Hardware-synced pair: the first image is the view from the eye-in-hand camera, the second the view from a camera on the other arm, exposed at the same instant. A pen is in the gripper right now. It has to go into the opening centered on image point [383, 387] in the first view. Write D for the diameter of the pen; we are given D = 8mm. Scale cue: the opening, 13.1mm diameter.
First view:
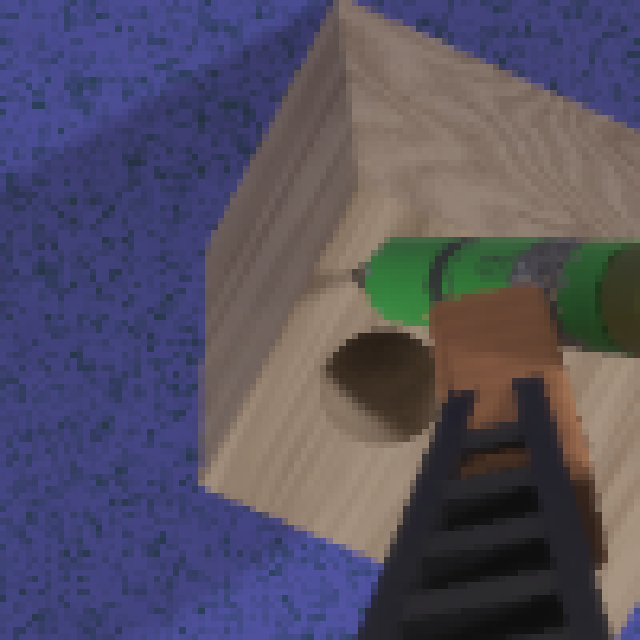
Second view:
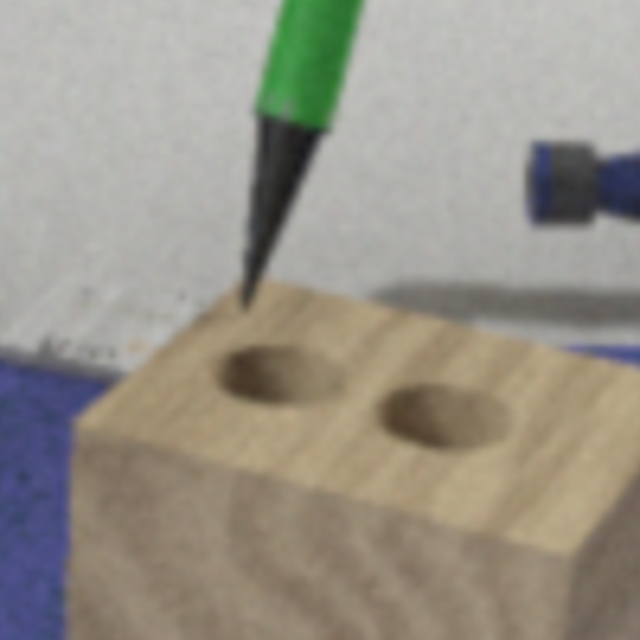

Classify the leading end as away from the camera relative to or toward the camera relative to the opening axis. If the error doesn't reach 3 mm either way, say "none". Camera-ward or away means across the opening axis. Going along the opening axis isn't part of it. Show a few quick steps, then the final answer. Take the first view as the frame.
The first view: leading end at x=352, y=276, opening at x=383, y=387
The second view: leading end at x=243, y=312, opening at x=280, y=375
Let g be the gap along the axis, d the offset away from the first view's camera, and s the offset to the right in the first view
s ≈ -1.9 mm
In the first view it looks -11.1 mm out along the axis: 0.5 g + 0.86 d + 0.01 s = -11.1
In the second view it looks 5.9 mm out along the axis: 0.9 g - 0.44 d + 0.07 s = 5.9
Solving: g = 0.3 mm, d = -13.1 mm
So: toward
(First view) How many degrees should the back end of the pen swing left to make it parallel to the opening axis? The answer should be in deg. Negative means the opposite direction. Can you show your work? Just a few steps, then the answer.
Leading end at x=352, y=276
50 mm back along its center line: x=513, y=288
If it were straight, that would be at x=382, y=574
The difference has a component of 161.9 px right
At about 12.53 px/mm, that's 161.9 / 12.53 = 12.9 mm
Its back end leans asin(12.9 / 50) = 15° that way, so its leading end points left
So: +15
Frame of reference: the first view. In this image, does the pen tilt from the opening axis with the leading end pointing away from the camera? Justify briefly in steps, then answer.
Leading end at x=352, y=276
50 mm back along its center line: x=513, y=288
If it were straight, that would be at x=382, y=574
The difference has a component of 227.5 px toward the camera
At about 11.2 px/mm, that's 227.5 / 11.2 = 20.3 mm
Its back end leans asin(20.3 / 50) = 24° that way, so its leading end points away from the camera
So: yes
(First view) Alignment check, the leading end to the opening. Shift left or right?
right
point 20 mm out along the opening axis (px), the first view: x=396, y=498
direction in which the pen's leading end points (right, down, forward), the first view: [-0.23, 0.21, 0.95]
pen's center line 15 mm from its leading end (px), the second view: x=281, y=163
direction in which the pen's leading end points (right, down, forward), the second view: [-0.25, 0.96, -0.09]
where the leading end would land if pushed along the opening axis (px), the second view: x=243, y=315
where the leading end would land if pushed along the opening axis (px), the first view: x=352, y=274
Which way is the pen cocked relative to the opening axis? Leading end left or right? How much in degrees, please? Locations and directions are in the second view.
left, 11°
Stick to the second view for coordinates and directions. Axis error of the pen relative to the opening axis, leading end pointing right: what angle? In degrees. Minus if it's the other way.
-11
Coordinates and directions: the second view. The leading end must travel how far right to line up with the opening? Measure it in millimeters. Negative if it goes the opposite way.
+3.9
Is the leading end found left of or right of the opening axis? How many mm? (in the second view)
left, 3.9 mm
